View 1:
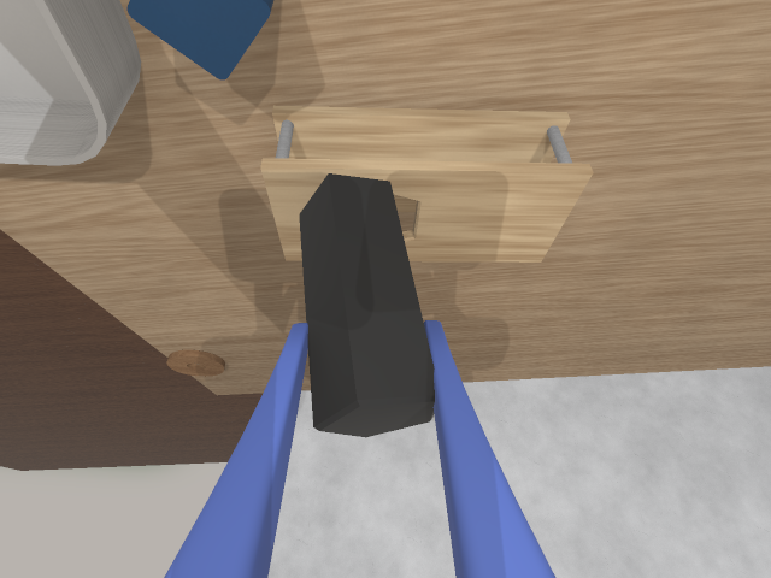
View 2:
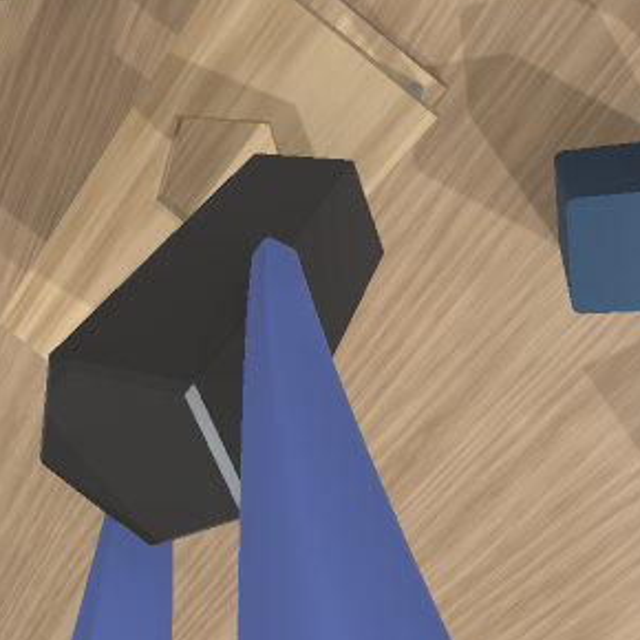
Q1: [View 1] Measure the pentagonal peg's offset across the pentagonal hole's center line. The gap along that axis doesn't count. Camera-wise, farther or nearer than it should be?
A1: Nearer
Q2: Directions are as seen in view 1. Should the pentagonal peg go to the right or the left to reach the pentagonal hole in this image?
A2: The right
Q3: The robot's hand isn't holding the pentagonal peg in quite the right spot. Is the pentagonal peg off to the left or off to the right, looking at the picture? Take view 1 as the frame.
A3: It's off to the left.
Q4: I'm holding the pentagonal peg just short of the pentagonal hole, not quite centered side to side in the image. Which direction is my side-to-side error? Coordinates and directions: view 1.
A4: Leftward.
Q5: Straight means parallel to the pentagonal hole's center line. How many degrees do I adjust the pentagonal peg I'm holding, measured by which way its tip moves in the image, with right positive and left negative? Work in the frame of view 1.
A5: 8.0°
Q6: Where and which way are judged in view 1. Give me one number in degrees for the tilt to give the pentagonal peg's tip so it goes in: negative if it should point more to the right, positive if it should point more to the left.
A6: -8.0°
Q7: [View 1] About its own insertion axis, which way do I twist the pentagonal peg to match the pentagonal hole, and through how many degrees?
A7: Clockwise, through 2.5 degrees.
